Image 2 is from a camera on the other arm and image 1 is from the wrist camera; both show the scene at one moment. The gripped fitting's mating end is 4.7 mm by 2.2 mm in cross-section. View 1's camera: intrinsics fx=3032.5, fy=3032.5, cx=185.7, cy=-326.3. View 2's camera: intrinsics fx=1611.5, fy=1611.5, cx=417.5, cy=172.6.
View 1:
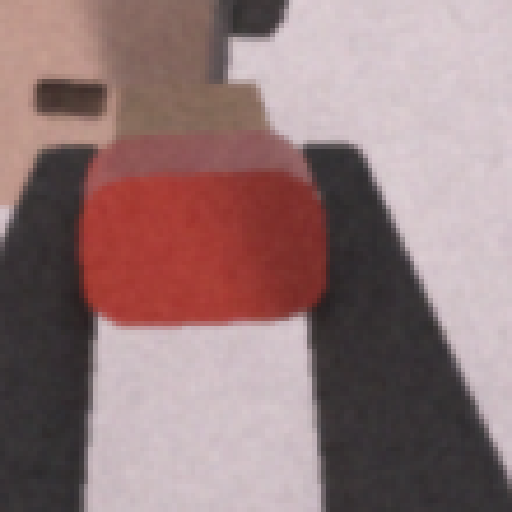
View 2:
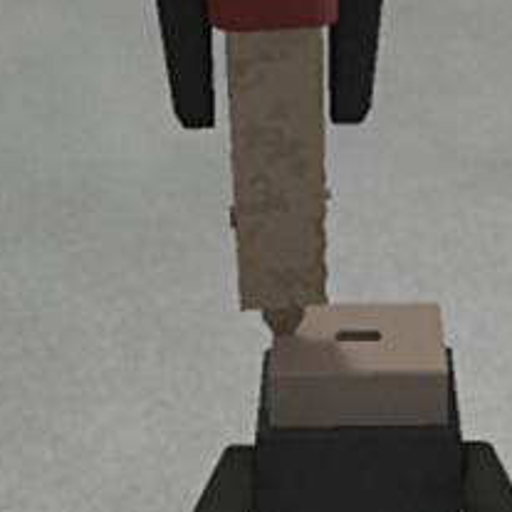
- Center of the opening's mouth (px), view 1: [70, 98]
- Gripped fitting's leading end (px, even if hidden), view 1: [188, 114]
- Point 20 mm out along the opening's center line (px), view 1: [59, 201]
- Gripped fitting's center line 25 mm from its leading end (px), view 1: [194, 166]
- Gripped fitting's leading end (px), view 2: [283, 331]
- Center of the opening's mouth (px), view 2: [358, 335]
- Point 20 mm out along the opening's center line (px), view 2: [356, 163]
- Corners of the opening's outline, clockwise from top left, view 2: [335, 330], [380, 329], [381, 340], [335, 341]
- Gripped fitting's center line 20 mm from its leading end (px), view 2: [278, 177]
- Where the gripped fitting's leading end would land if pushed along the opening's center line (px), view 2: [284, 334]
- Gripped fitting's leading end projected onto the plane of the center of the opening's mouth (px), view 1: [188, 113]

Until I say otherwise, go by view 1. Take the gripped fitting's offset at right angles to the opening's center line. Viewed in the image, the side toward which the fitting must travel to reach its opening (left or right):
Left

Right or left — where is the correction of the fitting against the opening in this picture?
Left

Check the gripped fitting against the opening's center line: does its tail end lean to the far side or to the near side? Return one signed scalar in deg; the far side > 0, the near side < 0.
-12

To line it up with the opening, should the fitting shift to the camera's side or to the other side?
the camera's side

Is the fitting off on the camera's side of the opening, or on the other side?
the other side

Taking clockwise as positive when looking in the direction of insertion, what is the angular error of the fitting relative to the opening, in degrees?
-7°

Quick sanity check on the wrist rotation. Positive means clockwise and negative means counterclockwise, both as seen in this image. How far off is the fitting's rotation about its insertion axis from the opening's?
-7°
